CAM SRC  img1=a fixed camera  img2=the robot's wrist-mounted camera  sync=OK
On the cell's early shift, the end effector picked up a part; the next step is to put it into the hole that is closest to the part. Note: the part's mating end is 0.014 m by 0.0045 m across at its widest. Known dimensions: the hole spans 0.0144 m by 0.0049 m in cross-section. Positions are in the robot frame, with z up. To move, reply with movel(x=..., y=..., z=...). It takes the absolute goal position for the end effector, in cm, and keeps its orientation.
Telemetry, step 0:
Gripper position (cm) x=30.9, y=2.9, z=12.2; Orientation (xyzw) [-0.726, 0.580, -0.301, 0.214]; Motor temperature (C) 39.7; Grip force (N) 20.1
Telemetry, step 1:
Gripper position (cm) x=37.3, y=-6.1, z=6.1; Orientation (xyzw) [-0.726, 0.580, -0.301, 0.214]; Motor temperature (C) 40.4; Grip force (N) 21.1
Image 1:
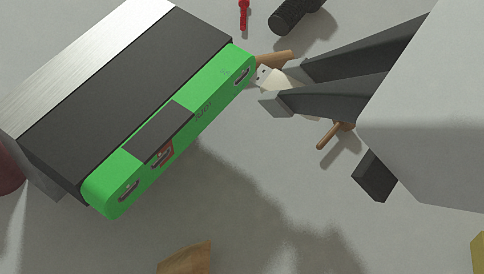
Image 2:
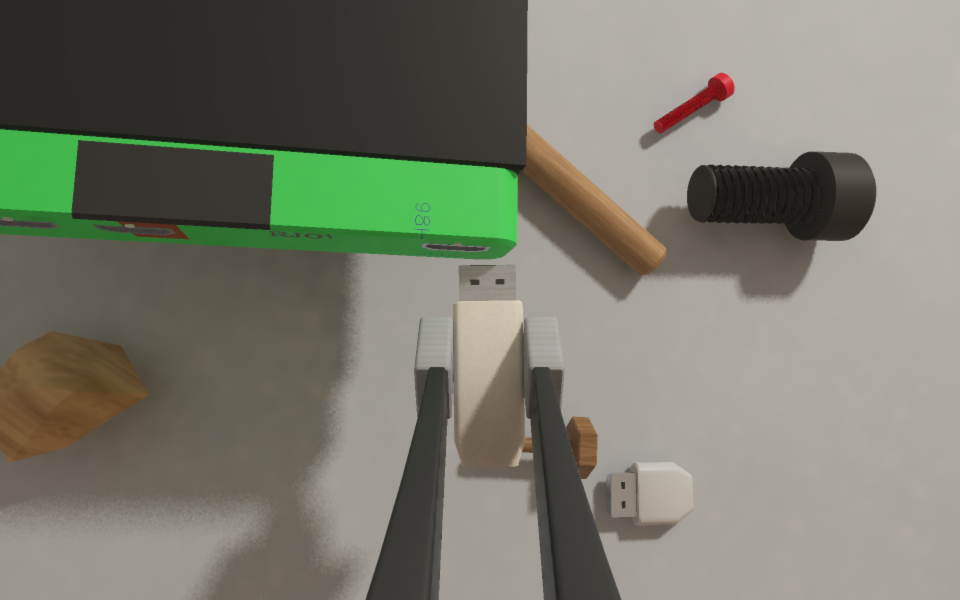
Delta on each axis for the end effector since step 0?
x=6.4, y=-9.0, z=-6.1
